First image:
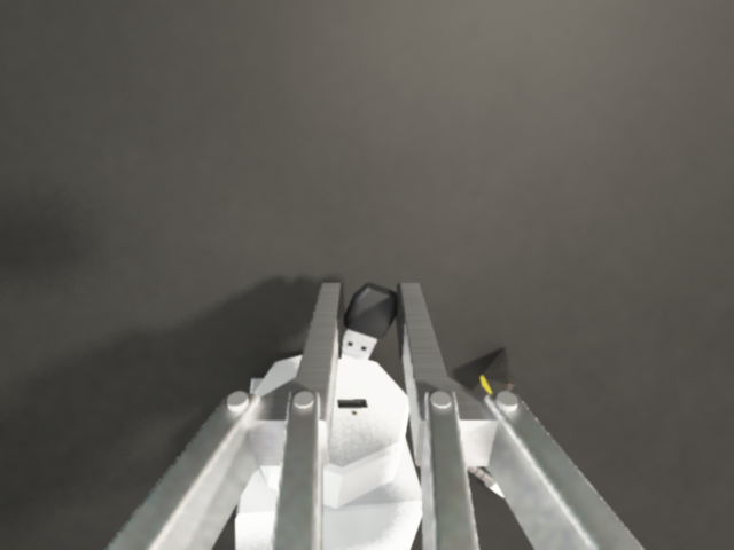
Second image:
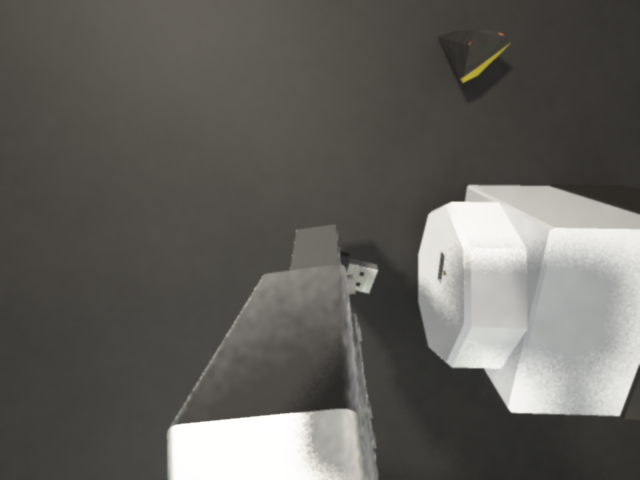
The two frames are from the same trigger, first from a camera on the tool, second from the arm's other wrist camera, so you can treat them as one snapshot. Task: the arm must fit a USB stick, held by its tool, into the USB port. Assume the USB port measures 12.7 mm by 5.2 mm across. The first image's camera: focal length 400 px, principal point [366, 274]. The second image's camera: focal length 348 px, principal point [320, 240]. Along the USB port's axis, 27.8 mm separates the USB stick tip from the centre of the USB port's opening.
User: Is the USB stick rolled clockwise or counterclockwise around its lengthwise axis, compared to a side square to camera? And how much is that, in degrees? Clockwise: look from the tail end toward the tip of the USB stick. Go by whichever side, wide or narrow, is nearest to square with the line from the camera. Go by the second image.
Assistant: clockwise, 33°

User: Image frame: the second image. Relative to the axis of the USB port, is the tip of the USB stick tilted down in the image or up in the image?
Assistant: down

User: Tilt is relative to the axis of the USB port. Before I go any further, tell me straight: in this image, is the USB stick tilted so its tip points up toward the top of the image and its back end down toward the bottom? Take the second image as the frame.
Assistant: No

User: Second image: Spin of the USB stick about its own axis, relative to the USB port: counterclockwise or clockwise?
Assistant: clockwise

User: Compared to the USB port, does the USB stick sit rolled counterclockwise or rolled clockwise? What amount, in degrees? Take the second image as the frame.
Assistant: clockwise, 10°

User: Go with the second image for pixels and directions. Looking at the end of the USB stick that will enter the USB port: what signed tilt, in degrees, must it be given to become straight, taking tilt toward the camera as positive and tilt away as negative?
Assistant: 5°

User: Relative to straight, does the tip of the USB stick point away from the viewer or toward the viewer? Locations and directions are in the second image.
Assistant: away
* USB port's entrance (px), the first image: [352, 403]
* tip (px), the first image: [351, 354]
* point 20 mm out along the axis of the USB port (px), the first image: [359, 366]
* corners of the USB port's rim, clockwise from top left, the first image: [336, 399], [366, 398], [368, 408], [338, 408]
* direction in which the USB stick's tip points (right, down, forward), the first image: [-0.38, 0.85, 0.38]
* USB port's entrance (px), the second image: [441, 267]
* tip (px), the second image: [373, 279]
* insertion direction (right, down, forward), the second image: [1.00, 0.02, -0.03]
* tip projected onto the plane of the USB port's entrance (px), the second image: [441, 280]
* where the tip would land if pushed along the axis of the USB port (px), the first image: [342, 408]

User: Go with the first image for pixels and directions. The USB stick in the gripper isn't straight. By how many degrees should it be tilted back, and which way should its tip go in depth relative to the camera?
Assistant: 4°, tip away from the camera
